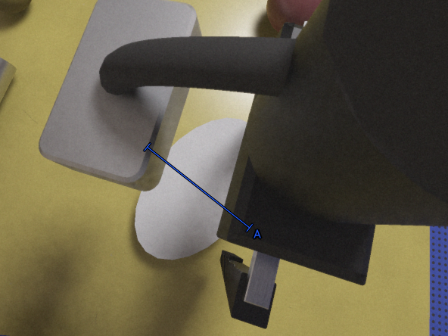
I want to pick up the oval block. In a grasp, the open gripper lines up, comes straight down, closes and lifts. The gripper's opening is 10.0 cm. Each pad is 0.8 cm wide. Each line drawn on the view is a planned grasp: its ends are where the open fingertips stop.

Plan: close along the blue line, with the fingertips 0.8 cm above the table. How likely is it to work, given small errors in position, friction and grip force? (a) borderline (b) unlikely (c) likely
c
